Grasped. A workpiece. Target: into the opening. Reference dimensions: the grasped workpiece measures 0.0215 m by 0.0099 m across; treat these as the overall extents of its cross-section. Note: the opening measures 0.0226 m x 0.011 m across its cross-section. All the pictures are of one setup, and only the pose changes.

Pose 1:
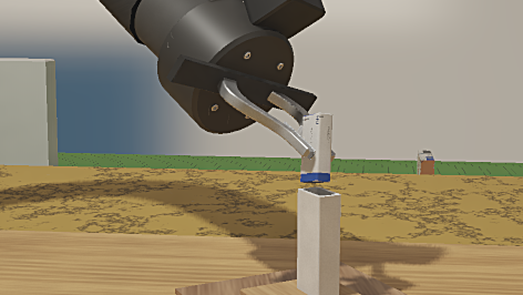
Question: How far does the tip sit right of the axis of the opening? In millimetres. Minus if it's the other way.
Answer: -2.5
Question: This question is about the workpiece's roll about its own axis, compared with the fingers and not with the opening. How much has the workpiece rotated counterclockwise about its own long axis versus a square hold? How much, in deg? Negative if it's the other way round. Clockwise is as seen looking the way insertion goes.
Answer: -26

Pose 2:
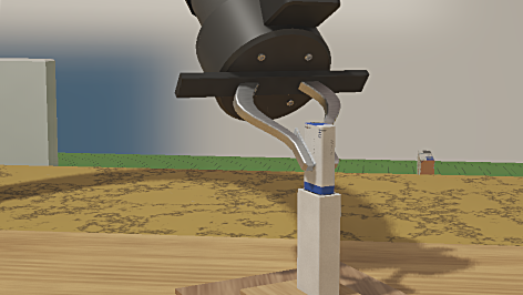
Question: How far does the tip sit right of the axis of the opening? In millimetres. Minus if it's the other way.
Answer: 0.0
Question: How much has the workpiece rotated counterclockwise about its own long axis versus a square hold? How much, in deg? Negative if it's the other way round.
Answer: 0

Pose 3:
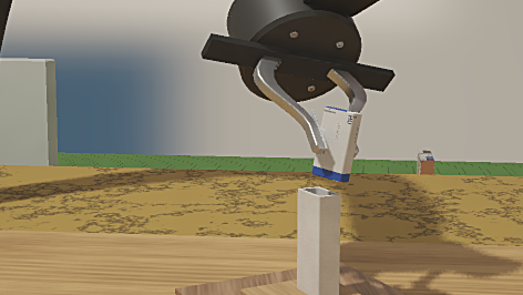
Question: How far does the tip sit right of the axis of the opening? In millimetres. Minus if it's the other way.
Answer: 6.4
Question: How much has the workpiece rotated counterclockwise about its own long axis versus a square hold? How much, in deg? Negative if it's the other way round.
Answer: 26

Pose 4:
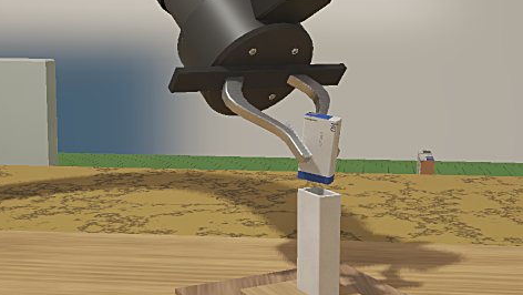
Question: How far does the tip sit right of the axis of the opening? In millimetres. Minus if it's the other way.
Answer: -2.3
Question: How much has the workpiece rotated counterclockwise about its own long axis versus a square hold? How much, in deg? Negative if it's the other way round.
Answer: 30

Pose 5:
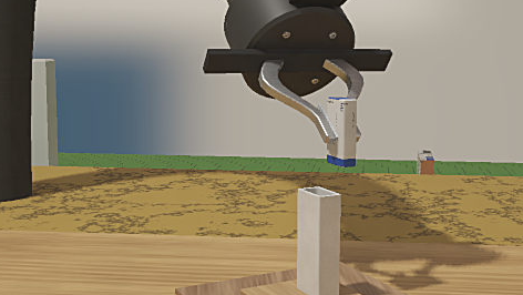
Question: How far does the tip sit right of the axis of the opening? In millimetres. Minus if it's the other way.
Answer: 13.3
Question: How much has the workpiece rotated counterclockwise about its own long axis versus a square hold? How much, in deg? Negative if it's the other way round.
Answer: 0

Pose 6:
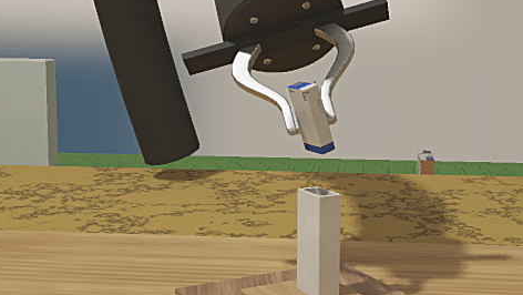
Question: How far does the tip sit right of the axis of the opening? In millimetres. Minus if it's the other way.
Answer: 0.5
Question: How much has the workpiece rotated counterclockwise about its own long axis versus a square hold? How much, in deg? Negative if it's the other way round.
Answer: 27

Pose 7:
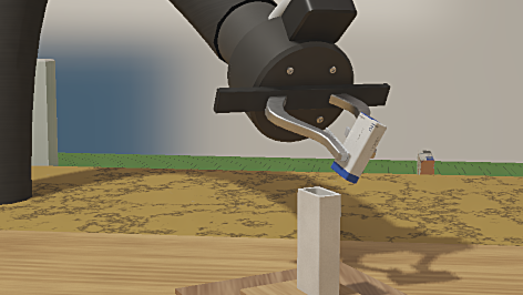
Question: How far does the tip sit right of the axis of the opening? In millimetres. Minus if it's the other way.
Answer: 14.7
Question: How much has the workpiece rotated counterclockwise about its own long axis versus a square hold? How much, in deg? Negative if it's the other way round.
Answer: -4

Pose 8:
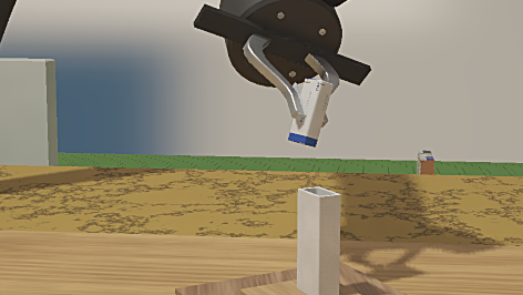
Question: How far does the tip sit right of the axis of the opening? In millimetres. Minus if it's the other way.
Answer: -11.1
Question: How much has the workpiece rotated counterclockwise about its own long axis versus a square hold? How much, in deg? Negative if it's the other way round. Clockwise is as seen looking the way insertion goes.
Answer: 0
